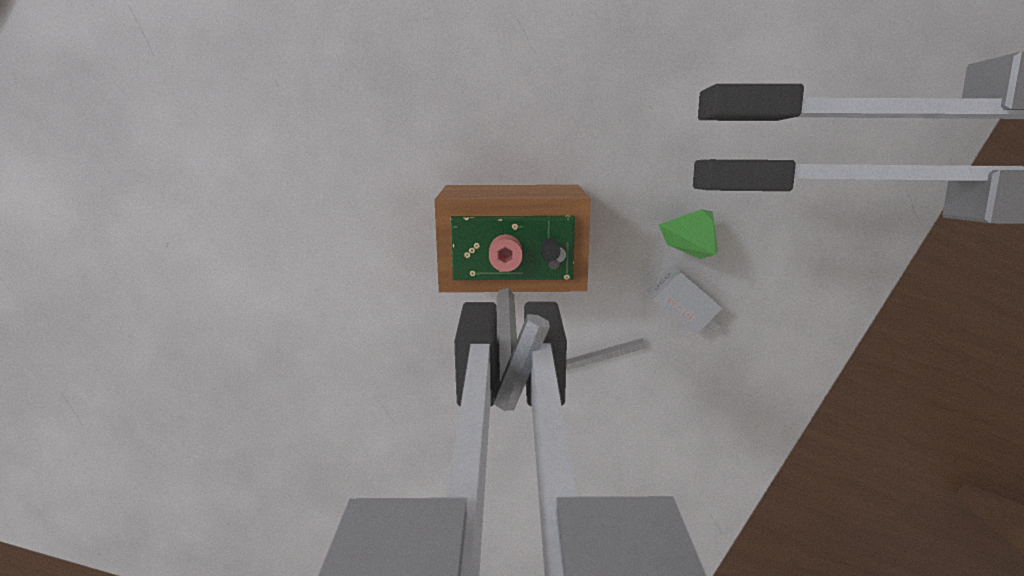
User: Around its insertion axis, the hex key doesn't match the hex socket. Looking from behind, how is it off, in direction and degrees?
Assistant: Clockwise by 20°
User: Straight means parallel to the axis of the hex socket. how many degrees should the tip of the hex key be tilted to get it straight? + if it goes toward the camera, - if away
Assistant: -5°
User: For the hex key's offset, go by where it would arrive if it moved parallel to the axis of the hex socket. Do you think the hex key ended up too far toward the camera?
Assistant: No
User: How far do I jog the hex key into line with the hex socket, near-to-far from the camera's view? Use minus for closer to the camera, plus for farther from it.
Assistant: -4 mm
